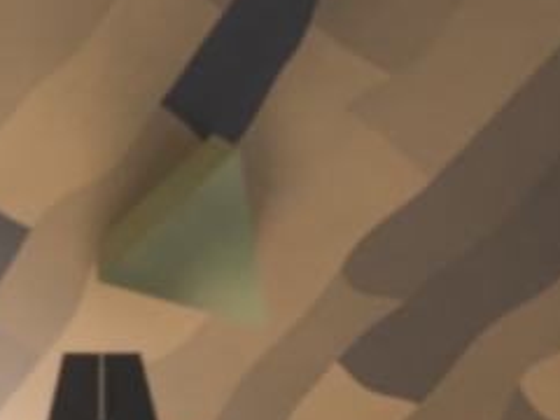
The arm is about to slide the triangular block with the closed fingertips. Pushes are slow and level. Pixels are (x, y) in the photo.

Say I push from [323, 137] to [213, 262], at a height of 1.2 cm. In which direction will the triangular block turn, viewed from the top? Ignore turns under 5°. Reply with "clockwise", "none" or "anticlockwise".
clockwise
